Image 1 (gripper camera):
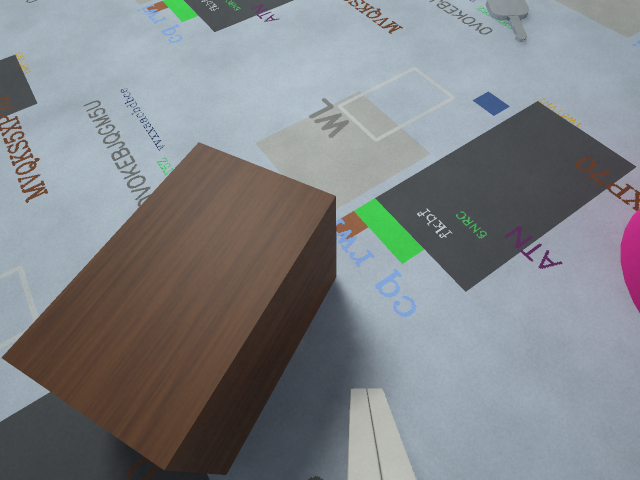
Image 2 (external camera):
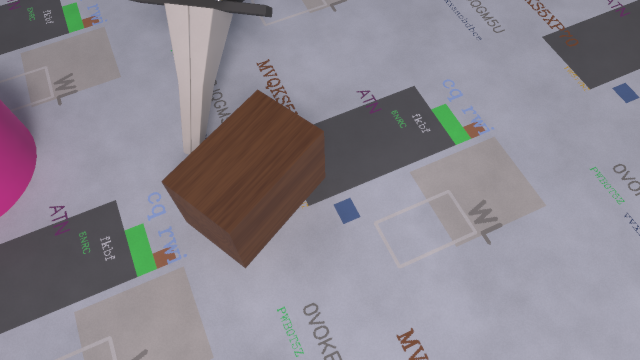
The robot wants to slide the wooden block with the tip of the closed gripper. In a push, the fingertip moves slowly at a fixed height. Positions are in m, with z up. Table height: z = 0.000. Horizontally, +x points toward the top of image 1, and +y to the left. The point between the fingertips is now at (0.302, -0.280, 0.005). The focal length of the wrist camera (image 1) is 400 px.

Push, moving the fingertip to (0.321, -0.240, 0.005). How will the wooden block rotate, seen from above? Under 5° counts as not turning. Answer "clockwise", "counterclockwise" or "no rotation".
no rotation

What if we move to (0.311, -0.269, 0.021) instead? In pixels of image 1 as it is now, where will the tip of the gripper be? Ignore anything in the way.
(331, 356)

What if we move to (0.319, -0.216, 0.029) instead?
(161, 325)
